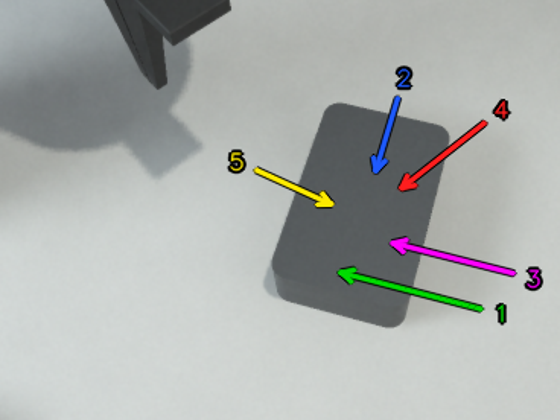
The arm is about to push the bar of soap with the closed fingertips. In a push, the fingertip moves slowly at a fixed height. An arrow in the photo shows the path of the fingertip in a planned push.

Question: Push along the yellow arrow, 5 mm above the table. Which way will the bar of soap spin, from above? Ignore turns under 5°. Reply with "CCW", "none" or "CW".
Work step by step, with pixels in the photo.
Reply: The push goes from (256, 170) to (330, 204).
In the photo, it goes mostly right.
The center of mass is at (363, 211). Projected to the push's height, it's at (363, 219).
The push's line passes through the center of mass.
Pushing right, through the center of mass, slides it with almost no turn.
Answer: none
